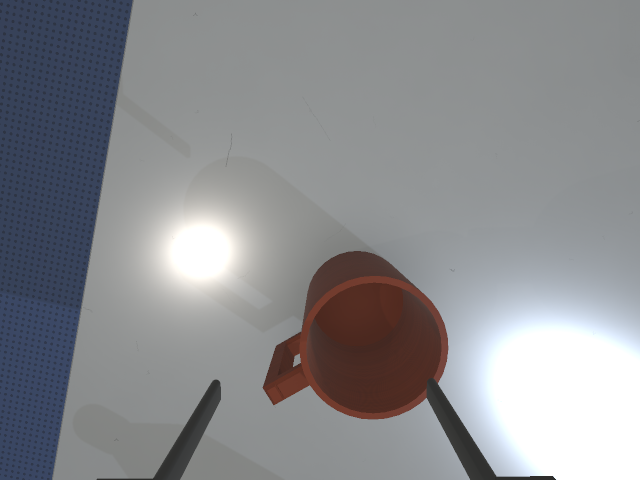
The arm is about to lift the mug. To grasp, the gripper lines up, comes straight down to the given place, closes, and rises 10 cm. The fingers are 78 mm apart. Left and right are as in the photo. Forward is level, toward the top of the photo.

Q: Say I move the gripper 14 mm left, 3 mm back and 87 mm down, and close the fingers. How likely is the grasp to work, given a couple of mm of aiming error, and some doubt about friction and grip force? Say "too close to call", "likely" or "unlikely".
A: likely

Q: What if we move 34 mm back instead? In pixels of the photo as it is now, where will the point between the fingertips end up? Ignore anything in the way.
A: (323, 471)

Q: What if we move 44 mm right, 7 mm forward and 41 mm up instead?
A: (486, 438)
